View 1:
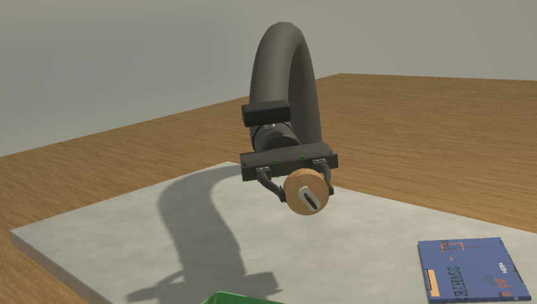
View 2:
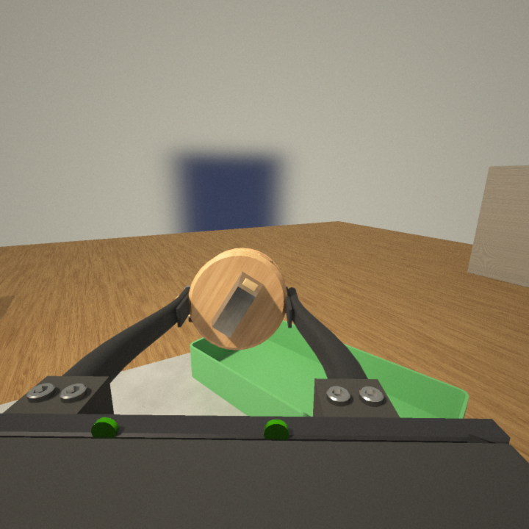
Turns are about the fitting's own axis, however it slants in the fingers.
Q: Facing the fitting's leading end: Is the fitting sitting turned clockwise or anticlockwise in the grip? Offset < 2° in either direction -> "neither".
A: anticlockwise
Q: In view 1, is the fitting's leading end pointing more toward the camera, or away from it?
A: toward
